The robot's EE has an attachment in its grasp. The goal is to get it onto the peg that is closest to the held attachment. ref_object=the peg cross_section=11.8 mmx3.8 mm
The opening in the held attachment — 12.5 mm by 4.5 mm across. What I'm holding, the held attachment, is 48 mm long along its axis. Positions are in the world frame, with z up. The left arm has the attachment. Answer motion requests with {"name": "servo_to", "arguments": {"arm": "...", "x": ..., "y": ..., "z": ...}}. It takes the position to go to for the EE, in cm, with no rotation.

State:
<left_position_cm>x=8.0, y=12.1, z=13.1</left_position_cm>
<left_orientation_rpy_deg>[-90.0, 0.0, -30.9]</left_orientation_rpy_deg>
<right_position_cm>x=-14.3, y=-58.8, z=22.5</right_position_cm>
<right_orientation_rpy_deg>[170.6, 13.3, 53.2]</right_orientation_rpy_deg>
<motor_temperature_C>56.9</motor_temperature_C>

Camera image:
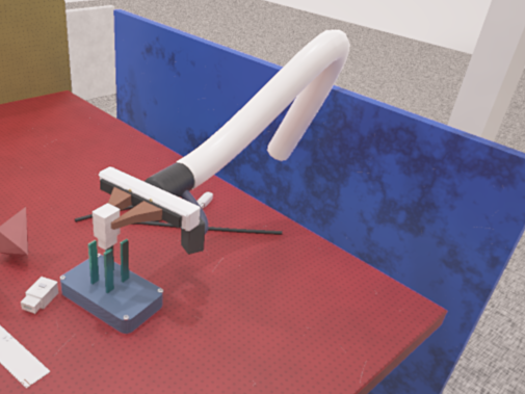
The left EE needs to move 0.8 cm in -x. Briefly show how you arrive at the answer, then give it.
Now at x=8.0, y=12.1, z=13.1
Move by x=-0.8, y=0.0, z=0.0
x: 8.0 - 0.8 = 7.2
y: 12.1 + 0.0 = 12.1
z: 13.1 + 0.0 = 13.1
=> {"name": "servo_to", "arguments": {"arm": "left", "x": 7.2, "y": 12.1, "z": 13.1}}

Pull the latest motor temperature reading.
56.9 C
